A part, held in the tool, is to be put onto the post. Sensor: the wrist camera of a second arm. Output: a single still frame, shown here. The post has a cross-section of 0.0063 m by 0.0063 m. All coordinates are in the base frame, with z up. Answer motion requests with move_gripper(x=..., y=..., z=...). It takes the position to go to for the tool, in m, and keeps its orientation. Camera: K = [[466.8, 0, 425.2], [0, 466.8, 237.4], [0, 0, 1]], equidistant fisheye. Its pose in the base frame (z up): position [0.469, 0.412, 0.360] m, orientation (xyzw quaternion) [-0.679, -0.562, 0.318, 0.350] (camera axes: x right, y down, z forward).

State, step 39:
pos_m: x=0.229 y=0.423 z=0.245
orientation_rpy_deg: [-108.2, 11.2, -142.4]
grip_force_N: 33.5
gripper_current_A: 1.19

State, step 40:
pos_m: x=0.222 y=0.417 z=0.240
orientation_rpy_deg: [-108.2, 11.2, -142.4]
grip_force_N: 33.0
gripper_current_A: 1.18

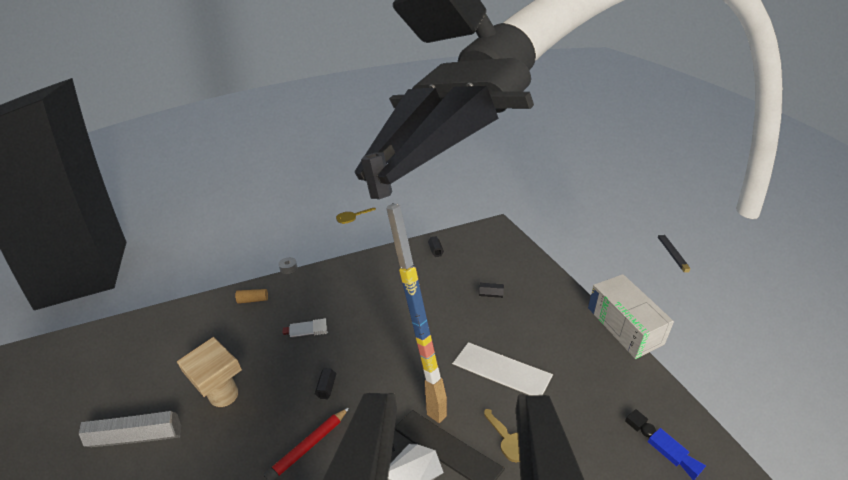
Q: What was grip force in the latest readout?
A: 33.0 N
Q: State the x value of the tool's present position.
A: 0.222
